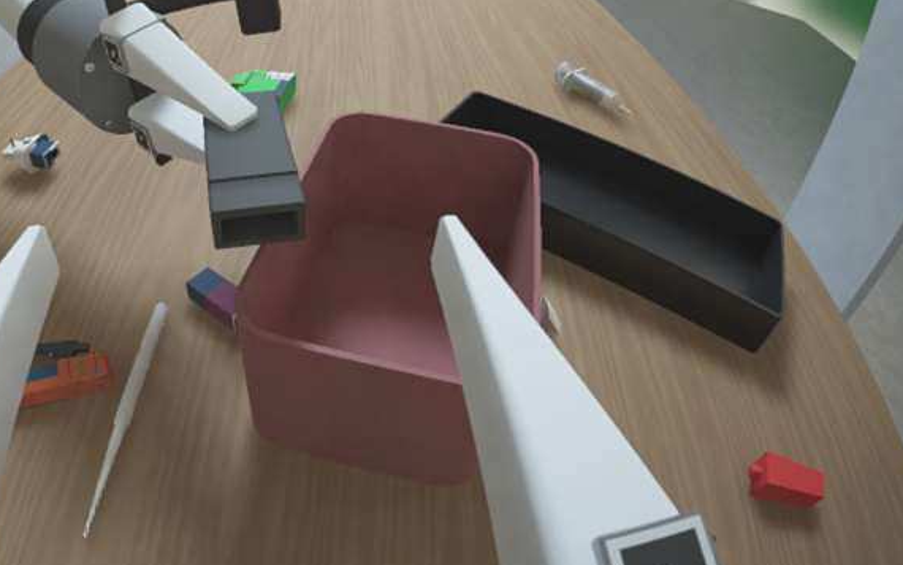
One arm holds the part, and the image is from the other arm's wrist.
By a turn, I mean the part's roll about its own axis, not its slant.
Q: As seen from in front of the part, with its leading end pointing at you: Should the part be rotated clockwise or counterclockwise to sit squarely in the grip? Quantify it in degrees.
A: Counterclockwise, 6°

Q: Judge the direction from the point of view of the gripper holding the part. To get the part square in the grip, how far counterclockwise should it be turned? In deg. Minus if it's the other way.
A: -6

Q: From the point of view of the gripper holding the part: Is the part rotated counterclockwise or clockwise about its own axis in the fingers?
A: Counterclockwise

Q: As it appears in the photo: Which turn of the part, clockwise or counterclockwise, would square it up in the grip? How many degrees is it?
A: Counterclockwise, 6°
